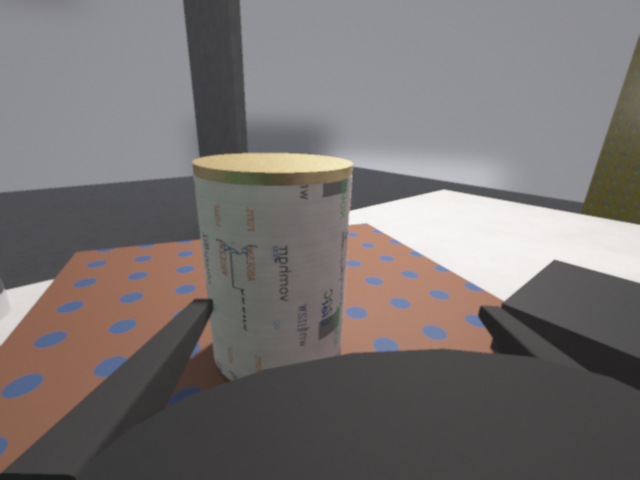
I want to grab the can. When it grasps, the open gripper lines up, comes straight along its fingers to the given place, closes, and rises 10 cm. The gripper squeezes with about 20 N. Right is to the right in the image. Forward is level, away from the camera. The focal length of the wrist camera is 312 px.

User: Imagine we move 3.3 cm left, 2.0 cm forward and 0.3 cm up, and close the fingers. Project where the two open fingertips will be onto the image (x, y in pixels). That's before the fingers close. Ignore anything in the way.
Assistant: (143, 267) and (370, 273)

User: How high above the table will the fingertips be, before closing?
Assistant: 7.3 cm

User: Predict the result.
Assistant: The fingers miss it, and close on air.

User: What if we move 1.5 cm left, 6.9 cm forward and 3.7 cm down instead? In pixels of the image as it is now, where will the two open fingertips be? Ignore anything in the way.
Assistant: (231, 293) and (383, 297)

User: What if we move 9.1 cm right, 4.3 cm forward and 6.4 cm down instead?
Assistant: (420, 368) and (583, 372)

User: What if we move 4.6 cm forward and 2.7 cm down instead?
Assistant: (247, 300) and (424, 304)

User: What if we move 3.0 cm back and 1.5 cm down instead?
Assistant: (181, 419) and (522, 426)
